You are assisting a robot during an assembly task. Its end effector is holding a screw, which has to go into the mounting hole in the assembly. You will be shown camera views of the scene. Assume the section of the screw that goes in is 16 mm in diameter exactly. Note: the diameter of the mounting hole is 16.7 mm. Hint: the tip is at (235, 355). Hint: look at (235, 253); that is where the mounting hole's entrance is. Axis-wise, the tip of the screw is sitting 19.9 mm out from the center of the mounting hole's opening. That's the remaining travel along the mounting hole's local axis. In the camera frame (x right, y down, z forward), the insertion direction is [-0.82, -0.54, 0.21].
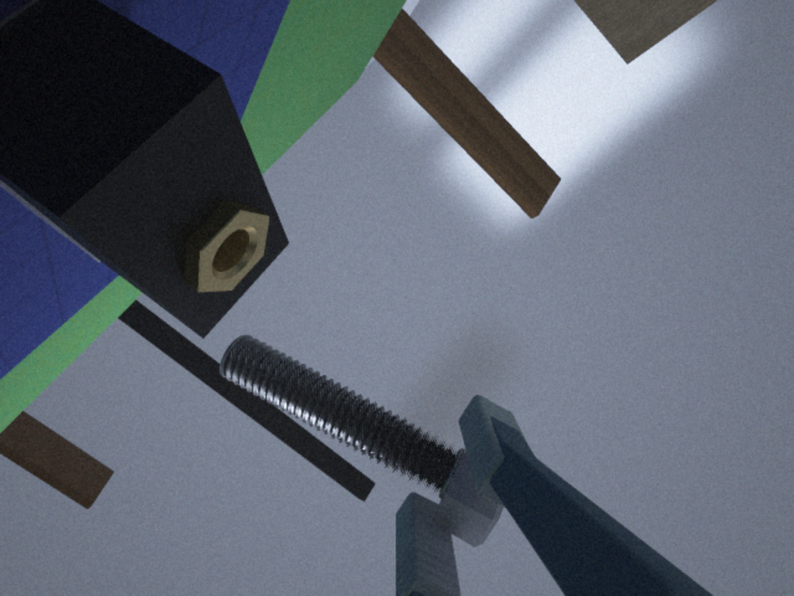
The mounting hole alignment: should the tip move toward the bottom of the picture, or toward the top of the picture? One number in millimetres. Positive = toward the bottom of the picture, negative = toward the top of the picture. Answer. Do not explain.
-27
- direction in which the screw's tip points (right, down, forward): [-0.88, -0.41, 0.22]
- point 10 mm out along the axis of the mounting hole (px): (258, 269)
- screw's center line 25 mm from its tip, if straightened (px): (294, 399)
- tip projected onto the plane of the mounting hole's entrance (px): (190, 321)
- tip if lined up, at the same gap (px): (281, 285)
